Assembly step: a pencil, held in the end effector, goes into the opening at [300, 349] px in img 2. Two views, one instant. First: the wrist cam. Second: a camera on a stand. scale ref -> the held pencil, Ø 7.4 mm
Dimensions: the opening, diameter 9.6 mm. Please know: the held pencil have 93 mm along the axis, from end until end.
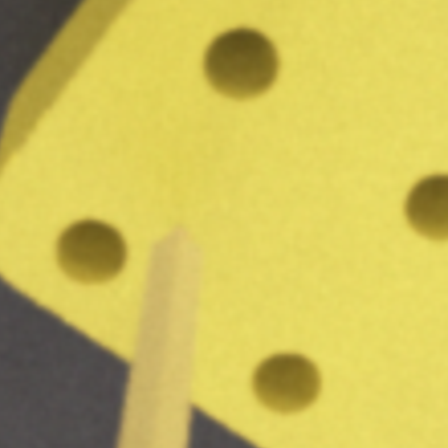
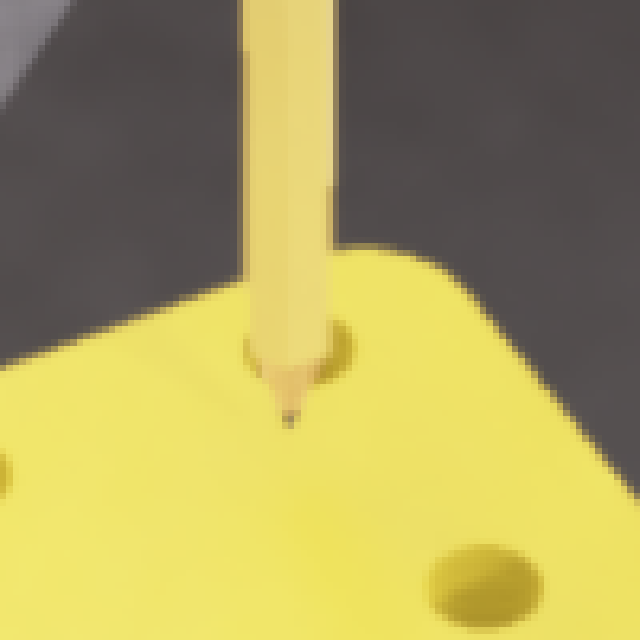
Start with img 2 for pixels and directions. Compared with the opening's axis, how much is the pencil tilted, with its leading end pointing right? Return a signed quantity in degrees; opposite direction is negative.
-1
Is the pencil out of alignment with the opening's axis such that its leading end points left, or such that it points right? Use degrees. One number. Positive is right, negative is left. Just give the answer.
-1
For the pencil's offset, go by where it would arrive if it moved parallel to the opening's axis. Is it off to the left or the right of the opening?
left
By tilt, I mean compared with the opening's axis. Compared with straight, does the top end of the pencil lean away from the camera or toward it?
away
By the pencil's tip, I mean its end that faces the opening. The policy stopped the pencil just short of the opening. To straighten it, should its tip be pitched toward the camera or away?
Its tip should be pitched away from the camera.
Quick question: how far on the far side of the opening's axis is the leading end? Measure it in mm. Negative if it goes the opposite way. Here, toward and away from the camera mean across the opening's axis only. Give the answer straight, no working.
-12
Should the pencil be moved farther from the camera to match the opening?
Yes
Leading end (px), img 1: (180, 228)
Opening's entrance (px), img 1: (91, 252)
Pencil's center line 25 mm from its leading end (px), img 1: (168, 319)
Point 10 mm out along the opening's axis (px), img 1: (86, 286)
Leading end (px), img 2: (290, 425)
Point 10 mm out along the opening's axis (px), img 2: (297, 258)
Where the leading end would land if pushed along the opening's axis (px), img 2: (290, 452)
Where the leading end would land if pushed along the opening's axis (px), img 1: (180, 218)
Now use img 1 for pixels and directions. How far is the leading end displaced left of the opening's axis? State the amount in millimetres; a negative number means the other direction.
-11
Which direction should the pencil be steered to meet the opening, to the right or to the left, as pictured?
It should be steered to the left.
